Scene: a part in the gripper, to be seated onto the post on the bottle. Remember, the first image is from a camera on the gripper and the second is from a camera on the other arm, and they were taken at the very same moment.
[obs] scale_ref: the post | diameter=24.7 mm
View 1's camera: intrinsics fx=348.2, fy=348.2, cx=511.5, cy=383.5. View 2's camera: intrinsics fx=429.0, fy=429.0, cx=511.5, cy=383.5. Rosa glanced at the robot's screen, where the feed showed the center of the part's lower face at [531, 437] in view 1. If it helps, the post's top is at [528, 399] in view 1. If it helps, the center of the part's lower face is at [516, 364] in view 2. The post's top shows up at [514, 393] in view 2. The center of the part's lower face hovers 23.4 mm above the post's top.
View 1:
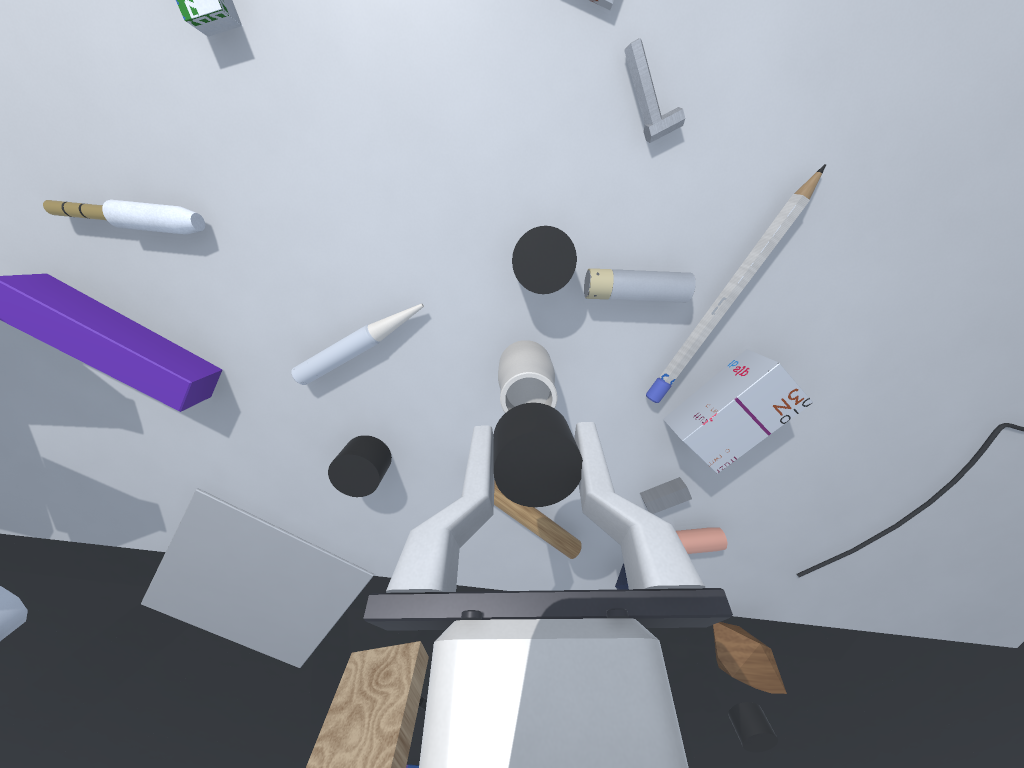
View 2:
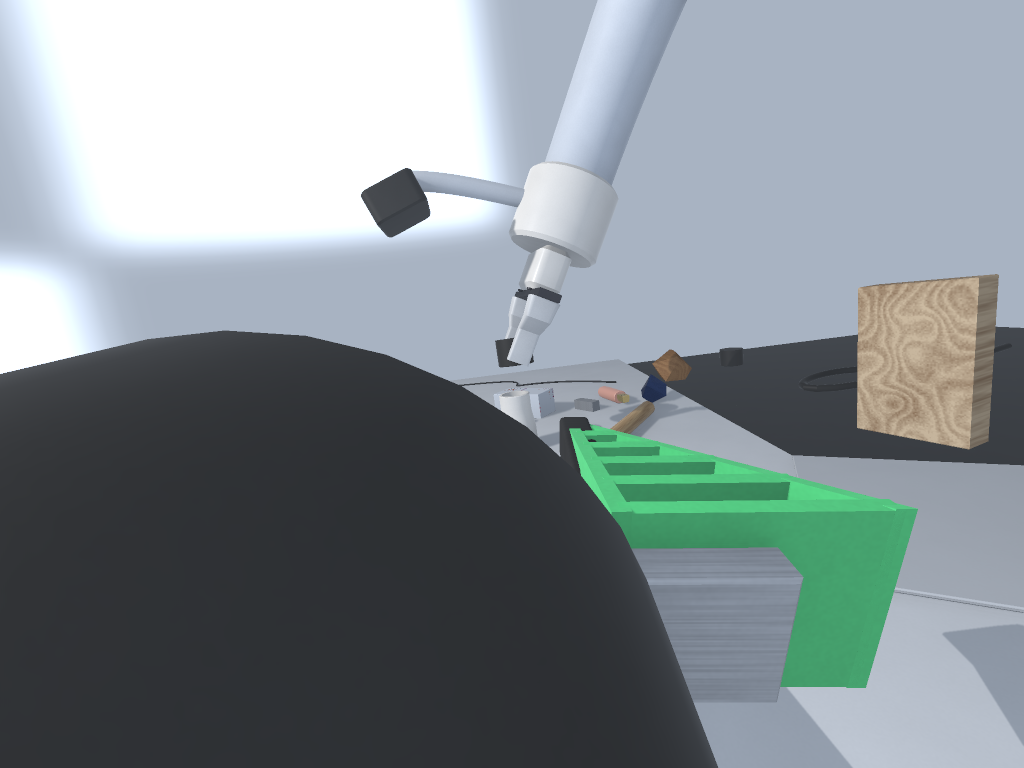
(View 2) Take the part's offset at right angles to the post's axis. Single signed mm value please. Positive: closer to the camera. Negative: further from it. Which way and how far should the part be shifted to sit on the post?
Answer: 0.7
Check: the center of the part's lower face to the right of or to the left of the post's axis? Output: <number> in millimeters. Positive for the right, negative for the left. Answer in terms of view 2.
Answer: 5.0
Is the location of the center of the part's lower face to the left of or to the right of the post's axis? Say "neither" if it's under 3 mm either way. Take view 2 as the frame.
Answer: Right
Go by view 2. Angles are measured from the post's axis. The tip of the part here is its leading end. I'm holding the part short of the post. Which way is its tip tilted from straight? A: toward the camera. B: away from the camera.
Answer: A
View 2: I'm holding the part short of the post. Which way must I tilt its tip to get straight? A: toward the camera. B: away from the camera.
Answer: B
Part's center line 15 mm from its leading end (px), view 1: [536, 459]
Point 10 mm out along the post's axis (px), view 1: [529, 409]
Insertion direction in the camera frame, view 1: [0.00, -0.36, 0.93]
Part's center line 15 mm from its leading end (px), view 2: [513, 345]
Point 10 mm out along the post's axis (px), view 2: [512, 381]
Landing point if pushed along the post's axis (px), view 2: [520, 392]
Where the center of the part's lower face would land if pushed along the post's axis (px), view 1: [528, 410]
